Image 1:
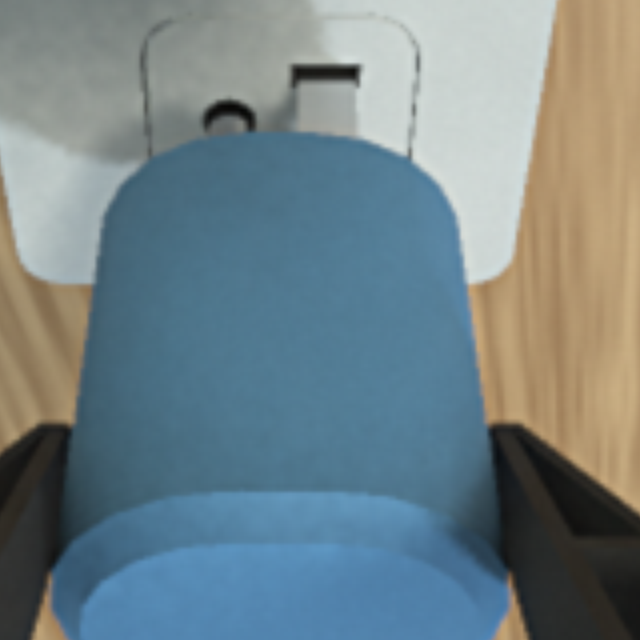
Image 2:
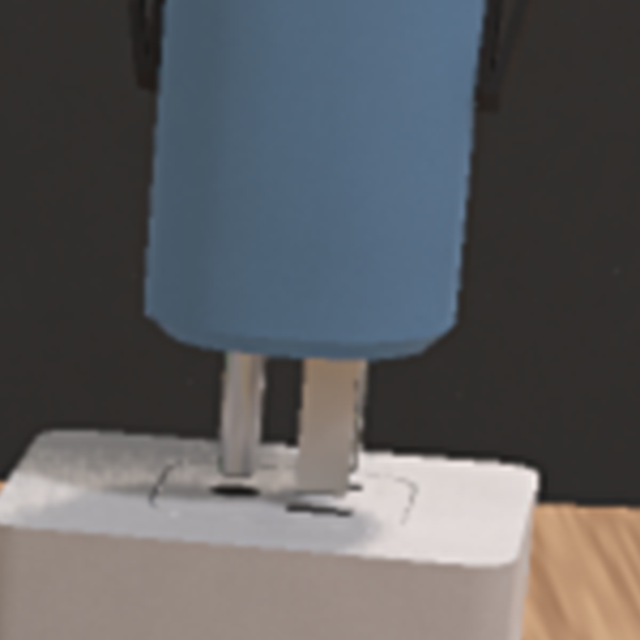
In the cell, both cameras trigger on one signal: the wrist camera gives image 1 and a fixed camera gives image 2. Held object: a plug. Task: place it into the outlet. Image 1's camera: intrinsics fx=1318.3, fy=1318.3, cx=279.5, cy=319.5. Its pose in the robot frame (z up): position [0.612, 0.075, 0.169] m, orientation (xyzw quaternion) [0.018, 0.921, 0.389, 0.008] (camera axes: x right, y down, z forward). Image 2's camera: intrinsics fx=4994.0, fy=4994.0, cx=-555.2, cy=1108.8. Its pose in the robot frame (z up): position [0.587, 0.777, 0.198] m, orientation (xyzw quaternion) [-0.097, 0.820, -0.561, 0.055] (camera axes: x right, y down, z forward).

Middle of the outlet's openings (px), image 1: (280, 121)
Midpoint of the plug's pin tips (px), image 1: (280, 130)
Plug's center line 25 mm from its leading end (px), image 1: (280, 281)
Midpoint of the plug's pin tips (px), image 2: (284, 478)
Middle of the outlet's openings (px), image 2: (283, 494)
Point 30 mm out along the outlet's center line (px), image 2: (303, 252)
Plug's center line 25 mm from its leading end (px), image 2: (301, 277)
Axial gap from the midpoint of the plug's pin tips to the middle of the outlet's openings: 2.0 mm
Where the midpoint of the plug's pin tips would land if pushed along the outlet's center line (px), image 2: (283, 494)
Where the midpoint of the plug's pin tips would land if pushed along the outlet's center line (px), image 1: (280, 119)
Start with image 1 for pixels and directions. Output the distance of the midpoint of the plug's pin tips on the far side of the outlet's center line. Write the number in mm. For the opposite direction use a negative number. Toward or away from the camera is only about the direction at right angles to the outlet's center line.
-0.2
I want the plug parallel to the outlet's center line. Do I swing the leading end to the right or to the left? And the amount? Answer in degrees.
0°
